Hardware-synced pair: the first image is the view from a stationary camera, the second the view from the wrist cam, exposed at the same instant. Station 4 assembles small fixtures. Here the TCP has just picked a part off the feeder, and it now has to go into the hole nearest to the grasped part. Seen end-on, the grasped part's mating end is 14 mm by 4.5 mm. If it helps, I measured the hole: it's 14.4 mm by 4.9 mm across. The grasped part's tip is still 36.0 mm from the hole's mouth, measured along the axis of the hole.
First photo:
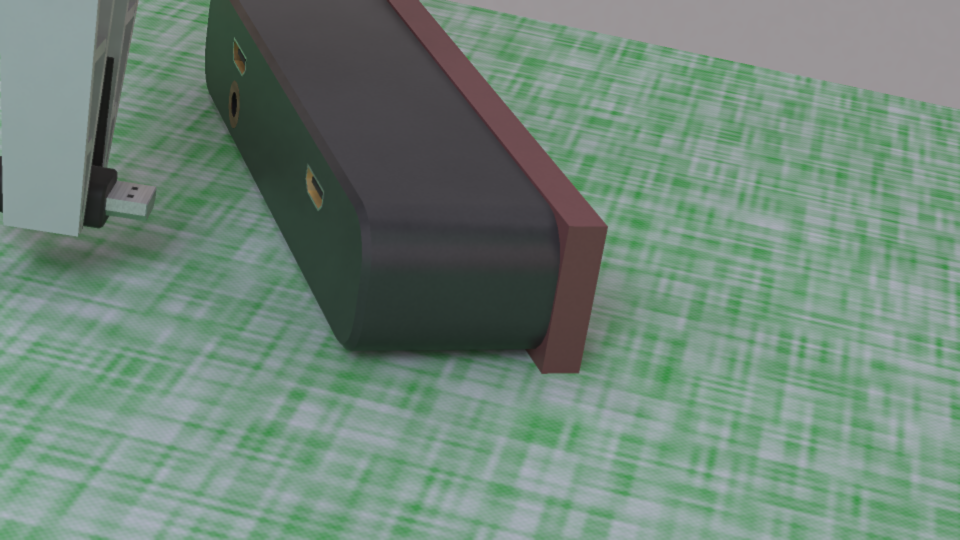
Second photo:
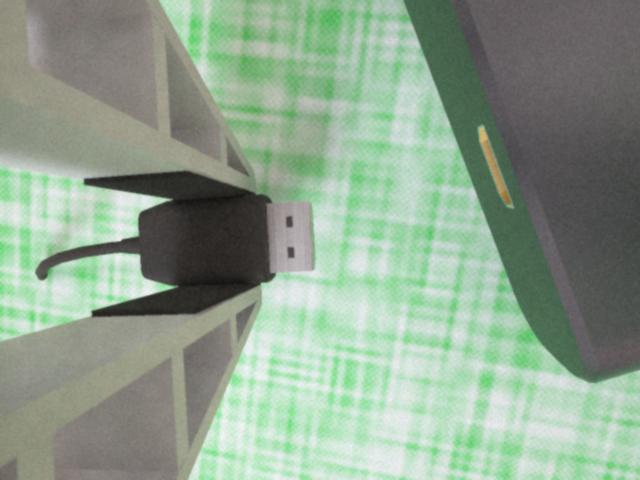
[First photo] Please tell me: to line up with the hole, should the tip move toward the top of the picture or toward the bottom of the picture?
Up
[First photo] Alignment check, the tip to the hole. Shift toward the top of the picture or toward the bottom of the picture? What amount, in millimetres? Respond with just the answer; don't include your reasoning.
Up, 4 mm
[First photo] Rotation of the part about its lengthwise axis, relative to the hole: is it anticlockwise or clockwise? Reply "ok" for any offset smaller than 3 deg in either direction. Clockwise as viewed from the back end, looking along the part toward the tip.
Anticlockwise
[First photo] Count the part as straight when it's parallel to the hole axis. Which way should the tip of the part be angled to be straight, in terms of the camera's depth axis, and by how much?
Away from the camera, 16.9°
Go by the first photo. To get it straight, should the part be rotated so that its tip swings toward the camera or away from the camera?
Away from the camera
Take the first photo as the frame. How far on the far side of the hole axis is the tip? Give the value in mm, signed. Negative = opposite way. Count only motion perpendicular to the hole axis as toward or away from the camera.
2
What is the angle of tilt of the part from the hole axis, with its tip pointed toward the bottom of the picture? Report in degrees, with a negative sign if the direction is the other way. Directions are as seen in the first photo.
7.9
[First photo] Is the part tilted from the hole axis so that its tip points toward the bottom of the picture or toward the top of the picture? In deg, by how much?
Down, 7.9 deg
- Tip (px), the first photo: [151, 205]
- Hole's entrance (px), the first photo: [314, 189]
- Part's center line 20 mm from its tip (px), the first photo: [59, 191]
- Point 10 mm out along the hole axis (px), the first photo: [270, 188]
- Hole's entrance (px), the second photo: [494, 167]
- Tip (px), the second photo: [313, 235]
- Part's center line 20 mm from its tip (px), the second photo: [219, 240]
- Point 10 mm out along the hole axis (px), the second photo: [439, 188]
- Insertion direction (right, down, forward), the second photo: [0.92, -0.36, -0.17]
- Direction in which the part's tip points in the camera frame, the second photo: [0.99, -0.05, -0.13]
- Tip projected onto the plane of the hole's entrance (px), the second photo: [486, 166]
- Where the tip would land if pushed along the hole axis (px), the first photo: [311, 207]
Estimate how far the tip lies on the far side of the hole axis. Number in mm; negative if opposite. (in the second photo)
5
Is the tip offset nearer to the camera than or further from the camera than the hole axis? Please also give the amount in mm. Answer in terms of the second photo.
Further, 5 mm
